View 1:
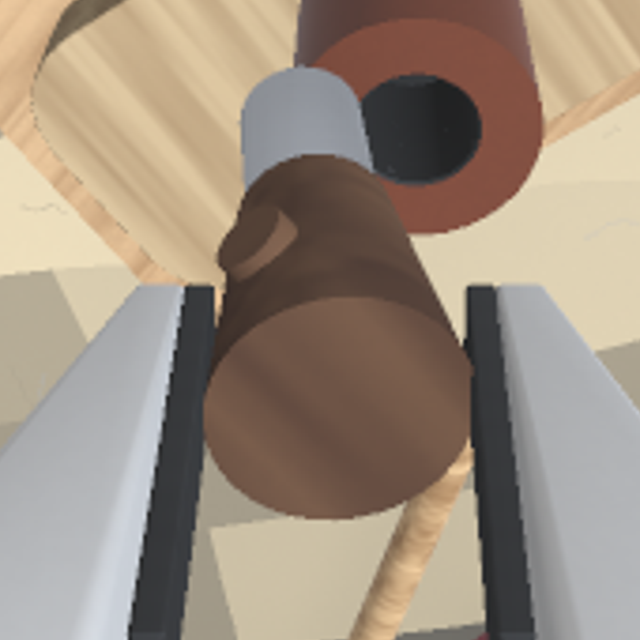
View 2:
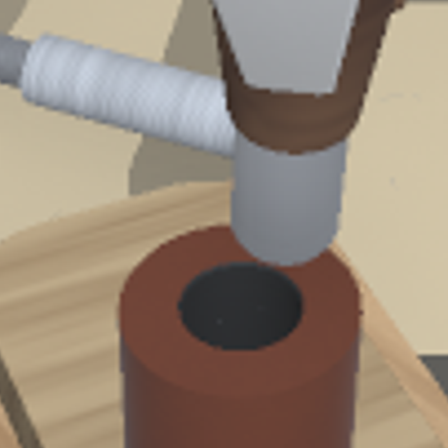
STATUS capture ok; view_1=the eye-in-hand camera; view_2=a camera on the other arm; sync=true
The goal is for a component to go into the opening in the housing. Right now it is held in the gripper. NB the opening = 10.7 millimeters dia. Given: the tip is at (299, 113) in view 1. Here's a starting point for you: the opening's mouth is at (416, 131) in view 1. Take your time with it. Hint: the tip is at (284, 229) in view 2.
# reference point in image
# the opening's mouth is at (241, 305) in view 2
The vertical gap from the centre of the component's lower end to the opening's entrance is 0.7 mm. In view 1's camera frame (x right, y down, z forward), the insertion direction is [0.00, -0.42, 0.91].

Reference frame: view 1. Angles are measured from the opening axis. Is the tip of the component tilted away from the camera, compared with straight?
Yes
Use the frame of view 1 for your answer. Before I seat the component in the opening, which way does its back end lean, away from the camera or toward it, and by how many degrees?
Toward the camera, by 2.7 degrees.
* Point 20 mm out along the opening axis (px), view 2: (243, 133)
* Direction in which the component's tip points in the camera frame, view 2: [-0.13, 0.71, 0.69]
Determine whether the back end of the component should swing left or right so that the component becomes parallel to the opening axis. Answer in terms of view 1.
Left
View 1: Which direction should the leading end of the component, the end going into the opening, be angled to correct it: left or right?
right
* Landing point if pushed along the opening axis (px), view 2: (284, 234)
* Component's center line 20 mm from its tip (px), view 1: (318, 248)
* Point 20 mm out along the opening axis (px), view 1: (424, 278)
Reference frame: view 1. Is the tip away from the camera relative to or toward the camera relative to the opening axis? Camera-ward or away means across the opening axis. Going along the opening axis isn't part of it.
Toward
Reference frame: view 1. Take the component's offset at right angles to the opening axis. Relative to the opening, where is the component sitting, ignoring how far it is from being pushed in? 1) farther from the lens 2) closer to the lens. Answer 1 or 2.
2
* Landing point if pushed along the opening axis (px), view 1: (300, 109)
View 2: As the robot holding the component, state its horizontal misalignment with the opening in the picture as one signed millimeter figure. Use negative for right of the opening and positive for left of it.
-3.8 mm
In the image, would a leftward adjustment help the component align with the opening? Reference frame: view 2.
Yes
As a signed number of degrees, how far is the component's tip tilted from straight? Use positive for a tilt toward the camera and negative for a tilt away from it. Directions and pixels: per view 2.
-6.6°
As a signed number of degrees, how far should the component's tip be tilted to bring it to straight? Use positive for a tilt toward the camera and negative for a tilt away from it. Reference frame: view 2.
+6.6°
